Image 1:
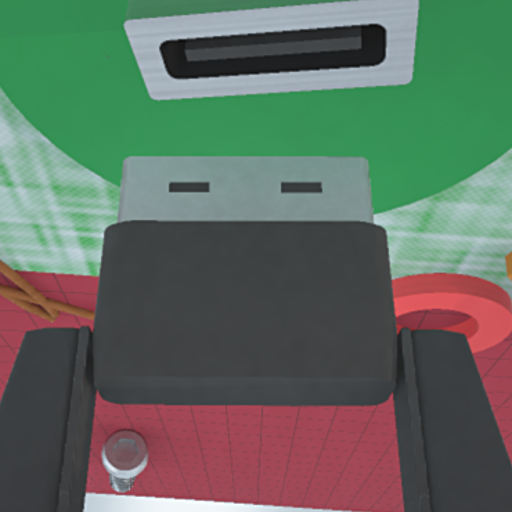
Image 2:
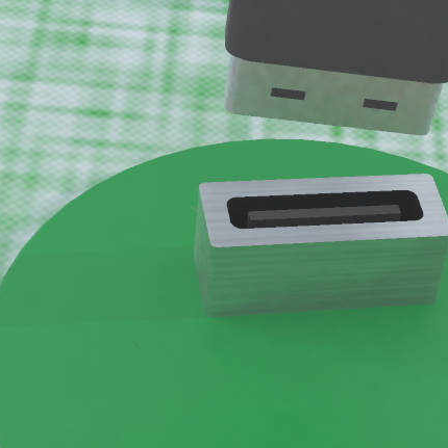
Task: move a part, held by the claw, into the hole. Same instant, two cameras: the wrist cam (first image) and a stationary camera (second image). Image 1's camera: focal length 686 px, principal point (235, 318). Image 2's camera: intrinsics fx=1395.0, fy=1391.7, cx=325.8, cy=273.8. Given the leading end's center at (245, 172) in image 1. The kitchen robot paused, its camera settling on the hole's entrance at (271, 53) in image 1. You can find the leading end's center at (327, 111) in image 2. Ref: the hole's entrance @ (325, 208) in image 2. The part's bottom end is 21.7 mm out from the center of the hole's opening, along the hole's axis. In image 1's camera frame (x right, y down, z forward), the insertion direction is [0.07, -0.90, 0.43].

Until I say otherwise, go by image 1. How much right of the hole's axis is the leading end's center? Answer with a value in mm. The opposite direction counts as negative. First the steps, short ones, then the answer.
Leading end at (245, 172), hole at (271, 53)
Gap along the axis ≈ 21.7 mm
Pushed straight in, it lands at (254, 57)
Its miss has a component of 16.3 px left
Scale that way ≈ 6.6 px/mm
Offset = 16.3 / 6.6 = 2.5 mm
Final answer: -2.5

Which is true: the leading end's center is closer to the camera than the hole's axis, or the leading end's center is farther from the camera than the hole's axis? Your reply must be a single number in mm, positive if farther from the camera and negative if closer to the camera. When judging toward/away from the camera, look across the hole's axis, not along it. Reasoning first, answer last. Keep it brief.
Image 1: leading end at (245, 172), hole at (271, 53)
Image 2: leading end at (327, 111), hole at (325, 208)
Let g be the gap along the axis, d the offset away from image 1's camera, and s the offset to the right in image 1
s ≈ -2.5 mm
In image 1 it looks 15.5 mm out along the axis: 0.68 g + 0.73 d + 0.01 s = 15.5
In image 2 it looks 15.4 mm out along the axis: 0.75 g - 0.66 d + 0.08 s = 15.4
Solving: g = 21.7 mm, d = 1.0 mm
Final answer: 1.0

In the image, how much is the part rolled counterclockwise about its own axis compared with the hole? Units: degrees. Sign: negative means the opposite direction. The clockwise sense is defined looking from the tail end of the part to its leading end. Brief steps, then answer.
Across its leading end, its midline runs from (125, 172) to (365, 172)
Matched to the hole, that would run from (129, 183) to (367, 160)
So it's rolled about 9° clockwise
Final answer: -9

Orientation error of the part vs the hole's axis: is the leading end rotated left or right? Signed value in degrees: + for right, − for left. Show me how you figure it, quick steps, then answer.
Leading end at (245, 172)
30 mm back along its center line: (244, 374)
If it were straight, that would be at (228, 374)
The difference has a component of 15.4 px right
At about 8.39 px/mm, that's 15.4 / 8.39 = 1.8 mm
Its tail end leans asin(1.8 / 30) = 3° that way, so its leading end points left
Final answer: -3

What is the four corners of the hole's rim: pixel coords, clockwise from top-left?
(156, 40), (387, 22), (385, 65), (169, 80)

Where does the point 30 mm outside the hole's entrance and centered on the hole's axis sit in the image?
(260, 219)

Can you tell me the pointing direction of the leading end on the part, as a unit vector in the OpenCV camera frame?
[0.01, -0.90, 0.45]

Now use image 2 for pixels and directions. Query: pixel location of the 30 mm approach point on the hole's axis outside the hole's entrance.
(349, 68)

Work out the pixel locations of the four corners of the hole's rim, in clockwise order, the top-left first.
(225, 197), (415, 189), (426, 220), (231, 229)

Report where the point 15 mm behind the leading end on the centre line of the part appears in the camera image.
(344, 34)

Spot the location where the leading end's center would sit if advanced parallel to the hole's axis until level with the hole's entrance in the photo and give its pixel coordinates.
(311, 211)

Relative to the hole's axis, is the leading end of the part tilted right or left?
left

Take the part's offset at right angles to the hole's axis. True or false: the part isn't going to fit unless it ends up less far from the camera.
False

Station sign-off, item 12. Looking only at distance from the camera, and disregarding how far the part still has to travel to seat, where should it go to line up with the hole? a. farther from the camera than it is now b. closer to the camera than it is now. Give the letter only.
a
